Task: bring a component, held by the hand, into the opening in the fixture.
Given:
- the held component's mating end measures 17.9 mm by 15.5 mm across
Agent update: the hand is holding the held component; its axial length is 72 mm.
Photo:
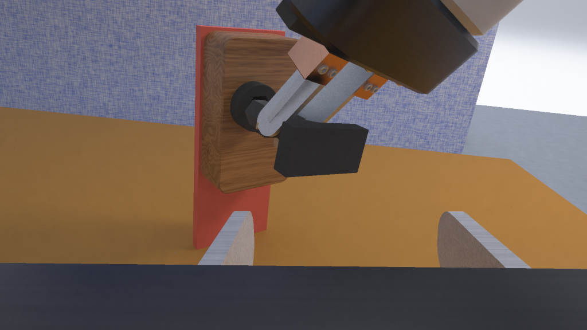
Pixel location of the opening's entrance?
x=258, y=108

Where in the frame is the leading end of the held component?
x=256, y=111

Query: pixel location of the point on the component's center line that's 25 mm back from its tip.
x=278, y=123

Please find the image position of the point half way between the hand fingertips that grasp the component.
x=278, y=133

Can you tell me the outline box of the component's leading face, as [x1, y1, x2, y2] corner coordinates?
[245, 100, 267, 123]

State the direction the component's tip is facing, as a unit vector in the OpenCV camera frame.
[-0.56, -0.37, 0.74]

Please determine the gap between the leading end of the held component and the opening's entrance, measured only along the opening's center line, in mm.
5.6

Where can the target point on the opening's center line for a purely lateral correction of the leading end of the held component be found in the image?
x=263, y=110

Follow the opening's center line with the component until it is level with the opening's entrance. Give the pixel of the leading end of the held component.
x=252, y=109

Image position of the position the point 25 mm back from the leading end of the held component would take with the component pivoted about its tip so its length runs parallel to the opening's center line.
x=279, y=123

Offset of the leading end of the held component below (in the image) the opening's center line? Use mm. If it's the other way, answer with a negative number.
+2.4

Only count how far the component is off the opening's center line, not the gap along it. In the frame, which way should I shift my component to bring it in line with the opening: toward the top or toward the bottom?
top

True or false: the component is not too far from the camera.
True

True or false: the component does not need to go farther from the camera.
False

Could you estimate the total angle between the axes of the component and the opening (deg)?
3
